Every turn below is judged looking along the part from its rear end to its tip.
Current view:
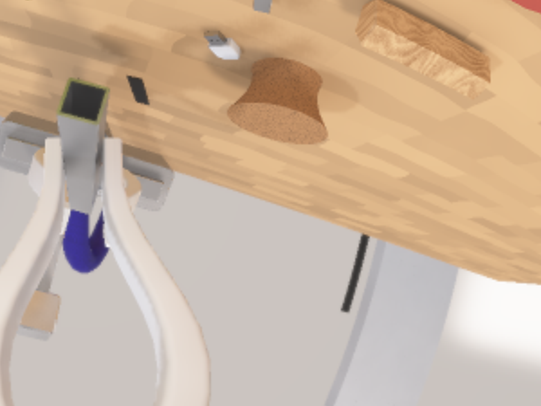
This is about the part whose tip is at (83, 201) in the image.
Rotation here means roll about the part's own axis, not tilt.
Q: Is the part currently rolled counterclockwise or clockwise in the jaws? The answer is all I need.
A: clockwise
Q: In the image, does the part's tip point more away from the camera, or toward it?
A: away
